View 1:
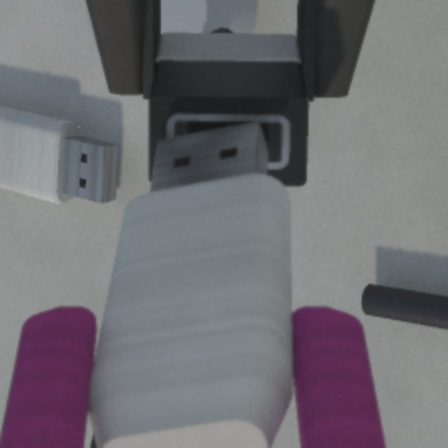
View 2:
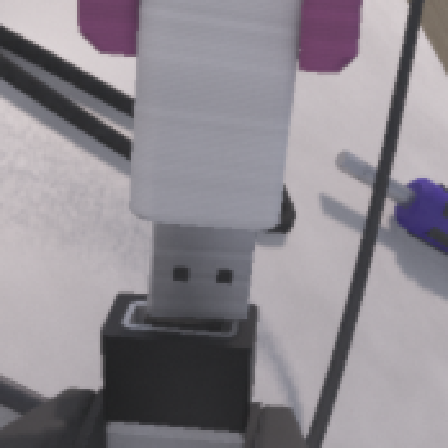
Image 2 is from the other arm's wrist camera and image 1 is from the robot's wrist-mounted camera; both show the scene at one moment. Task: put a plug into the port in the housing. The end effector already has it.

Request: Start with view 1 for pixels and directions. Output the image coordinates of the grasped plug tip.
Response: (213, 145)

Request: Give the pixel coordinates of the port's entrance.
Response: (228, 141)

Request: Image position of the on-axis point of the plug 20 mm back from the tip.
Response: (202, 257)

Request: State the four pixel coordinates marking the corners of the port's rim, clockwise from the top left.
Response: (173, 120), (283, 121), (282, 162), (173, 161)

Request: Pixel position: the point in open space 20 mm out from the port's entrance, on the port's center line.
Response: (228, 218)

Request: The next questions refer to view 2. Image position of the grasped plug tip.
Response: (196, 313)

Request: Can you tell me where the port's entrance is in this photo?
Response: (182, 319)

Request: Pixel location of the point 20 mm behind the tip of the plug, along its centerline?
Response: (210, 152)

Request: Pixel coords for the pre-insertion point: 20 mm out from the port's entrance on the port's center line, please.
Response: (183, 167)

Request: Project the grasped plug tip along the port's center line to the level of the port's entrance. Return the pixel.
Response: (196, 319)

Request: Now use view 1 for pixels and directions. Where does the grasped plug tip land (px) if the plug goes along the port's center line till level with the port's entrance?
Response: (213, 142)

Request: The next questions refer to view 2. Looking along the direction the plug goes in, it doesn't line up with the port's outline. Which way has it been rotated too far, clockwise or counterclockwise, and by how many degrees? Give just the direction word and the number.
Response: counterclockwise 15

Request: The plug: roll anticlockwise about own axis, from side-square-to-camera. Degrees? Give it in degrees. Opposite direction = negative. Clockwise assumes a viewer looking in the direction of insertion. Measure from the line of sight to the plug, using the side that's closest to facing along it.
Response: 9

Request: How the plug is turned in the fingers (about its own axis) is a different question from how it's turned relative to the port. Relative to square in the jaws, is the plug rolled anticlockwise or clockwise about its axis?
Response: anticlockwise

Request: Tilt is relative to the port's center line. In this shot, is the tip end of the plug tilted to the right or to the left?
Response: It's tilted to the left.

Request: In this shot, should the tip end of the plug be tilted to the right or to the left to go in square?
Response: It should be tilted to the right.

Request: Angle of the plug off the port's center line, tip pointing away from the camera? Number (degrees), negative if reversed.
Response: -11

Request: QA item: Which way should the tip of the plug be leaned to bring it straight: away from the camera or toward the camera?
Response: The tip should be leaned 11° away from the camera.
